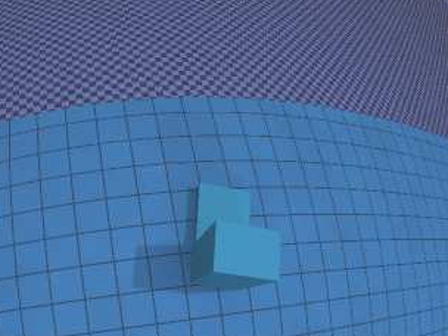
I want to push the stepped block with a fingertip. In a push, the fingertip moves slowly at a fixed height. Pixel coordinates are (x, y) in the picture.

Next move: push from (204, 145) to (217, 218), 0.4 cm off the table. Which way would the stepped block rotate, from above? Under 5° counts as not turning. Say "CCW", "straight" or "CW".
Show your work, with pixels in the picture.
In the picture, it goes mostly down.
The center of mass is at (229, 250). Projected to the push's height, it's at (219, 256).
The push's line passes through the center of mass.
Pushing down, through the center of mass, slides it with almost no turn.
Answer: straight
